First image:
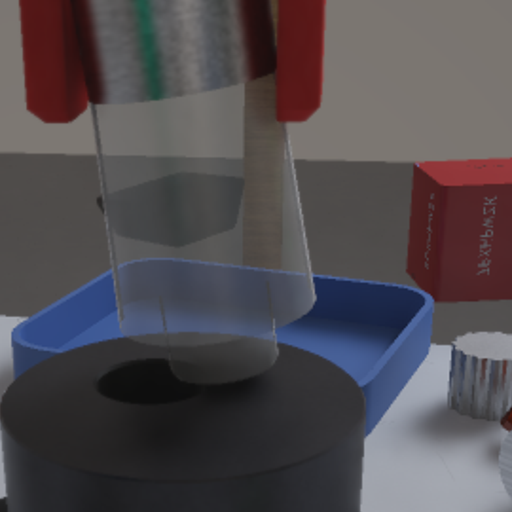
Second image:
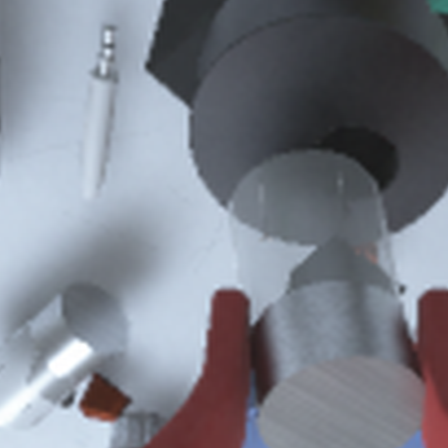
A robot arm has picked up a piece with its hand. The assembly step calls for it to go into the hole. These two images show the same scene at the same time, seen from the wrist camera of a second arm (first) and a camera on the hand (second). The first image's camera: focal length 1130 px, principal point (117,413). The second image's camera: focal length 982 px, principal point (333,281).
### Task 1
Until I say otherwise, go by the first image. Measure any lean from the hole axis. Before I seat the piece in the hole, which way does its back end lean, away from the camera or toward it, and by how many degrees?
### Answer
Away from the camera, by 2.0 degrees.

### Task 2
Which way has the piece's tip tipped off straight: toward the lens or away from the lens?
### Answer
Toward the lens, by 2.0°.
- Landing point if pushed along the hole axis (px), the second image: (300,182)

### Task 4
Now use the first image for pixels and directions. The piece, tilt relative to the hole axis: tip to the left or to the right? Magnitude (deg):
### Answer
7.9° right

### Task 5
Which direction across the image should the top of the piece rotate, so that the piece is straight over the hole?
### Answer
Right
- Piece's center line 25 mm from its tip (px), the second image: (317,275)
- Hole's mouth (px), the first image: (151,380)
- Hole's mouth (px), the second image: (353,164)
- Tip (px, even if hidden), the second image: (299,186)
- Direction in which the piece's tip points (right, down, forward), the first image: [0.17, 0.91, 0.37]
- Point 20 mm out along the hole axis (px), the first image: (148,245)

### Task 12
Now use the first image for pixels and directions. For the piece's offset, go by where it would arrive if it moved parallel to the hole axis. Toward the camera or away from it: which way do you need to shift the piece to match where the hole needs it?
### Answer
Toward
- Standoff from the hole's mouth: 1.2 mm
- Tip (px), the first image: (224,364)
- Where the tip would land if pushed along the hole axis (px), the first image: (224,372)
